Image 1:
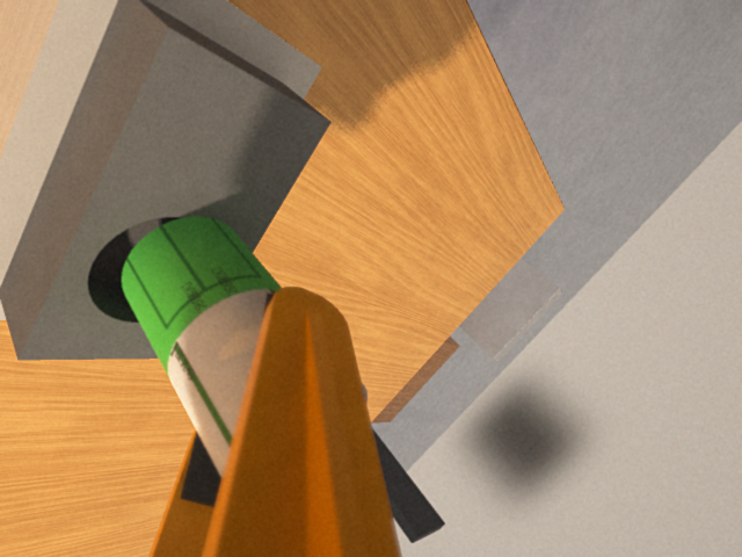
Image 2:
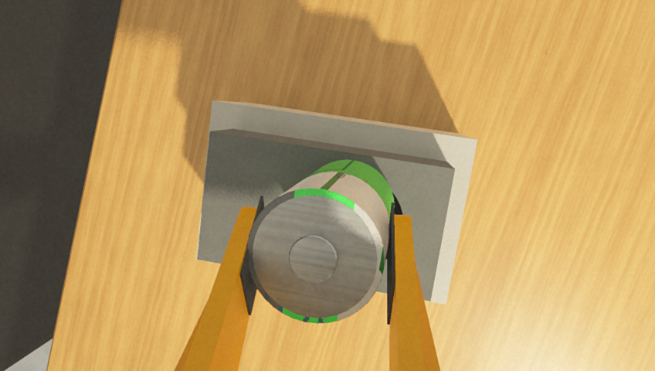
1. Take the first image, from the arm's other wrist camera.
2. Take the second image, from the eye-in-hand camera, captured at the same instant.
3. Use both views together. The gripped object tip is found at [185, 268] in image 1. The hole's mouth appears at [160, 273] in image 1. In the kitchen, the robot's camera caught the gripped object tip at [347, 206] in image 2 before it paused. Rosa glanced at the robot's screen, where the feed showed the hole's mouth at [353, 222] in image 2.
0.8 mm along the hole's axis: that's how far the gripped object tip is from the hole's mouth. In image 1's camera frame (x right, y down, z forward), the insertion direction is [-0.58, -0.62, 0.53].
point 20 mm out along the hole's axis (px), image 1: [190, 322]
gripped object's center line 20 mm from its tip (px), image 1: [217, 314]
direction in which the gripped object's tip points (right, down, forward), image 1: [-0.59, -0.58, 0.56]
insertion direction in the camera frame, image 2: [0.12, -0.15, 0.98]
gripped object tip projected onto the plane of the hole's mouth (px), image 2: [347, 205]
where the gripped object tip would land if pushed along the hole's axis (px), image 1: [184, 266]
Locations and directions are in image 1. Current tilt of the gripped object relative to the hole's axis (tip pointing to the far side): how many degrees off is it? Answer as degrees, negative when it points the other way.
2
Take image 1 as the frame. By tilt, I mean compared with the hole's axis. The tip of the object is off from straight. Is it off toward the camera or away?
away
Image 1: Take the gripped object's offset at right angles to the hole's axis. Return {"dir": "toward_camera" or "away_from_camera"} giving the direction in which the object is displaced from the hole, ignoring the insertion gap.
{"dir": "away_from_camera"}
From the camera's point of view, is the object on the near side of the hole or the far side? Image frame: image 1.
The far side.
